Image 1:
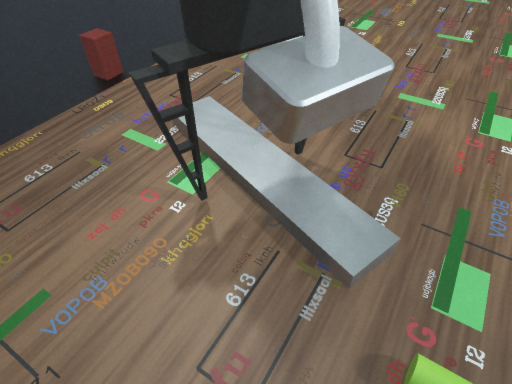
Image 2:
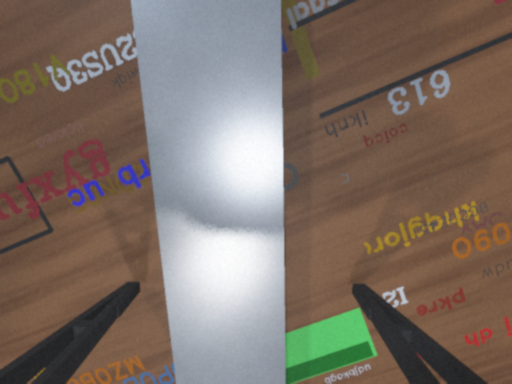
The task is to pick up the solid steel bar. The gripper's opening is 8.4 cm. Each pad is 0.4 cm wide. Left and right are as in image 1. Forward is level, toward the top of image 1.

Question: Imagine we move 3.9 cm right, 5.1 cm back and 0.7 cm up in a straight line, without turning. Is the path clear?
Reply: Yes.
